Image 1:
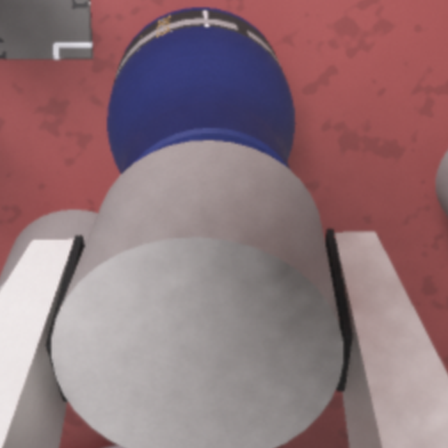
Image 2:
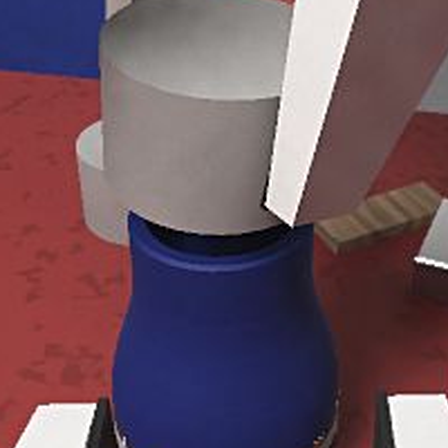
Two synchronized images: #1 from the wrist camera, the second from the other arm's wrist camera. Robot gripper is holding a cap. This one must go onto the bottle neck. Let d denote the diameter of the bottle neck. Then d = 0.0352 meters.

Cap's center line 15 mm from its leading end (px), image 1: [203, 302]
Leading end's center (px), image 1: [209, 240]
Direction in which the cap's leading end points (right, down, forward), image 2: [-0.10, 0.84, 0.54]
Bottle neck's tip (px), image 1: [208, 212]
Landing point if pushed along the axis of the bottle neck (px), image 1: [207, 207]
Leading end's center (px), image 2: [215, 166]
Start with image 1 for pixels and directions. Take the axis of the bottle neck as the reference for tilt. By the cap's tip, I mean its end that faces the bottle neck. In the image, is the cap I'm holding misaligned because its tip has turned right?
Yes
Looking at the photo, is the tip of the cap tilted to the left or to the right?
To the right.
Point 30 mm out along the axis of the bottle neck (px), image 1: [216, 329]
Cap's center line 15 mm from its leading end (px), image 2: [219, 95]
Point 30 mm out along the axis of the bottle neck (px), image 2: [217, 65]
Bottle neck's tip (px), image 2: [221, 210]
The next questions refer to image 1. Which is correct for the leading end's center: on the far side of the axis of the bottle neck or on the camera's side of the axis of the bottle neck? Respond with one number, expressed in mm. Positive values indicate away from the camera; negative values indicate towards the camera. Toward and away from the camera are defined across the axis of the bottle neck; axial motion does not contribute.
-1.1
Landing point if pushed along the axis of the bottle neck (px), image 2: [217, 213]
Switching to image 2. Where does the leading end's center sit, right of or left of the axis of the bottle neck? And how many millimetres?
0.9 mm left
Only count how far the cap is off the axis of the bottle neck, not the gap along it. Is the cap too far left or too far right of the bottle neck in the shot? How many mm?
Left, 0.9 mm
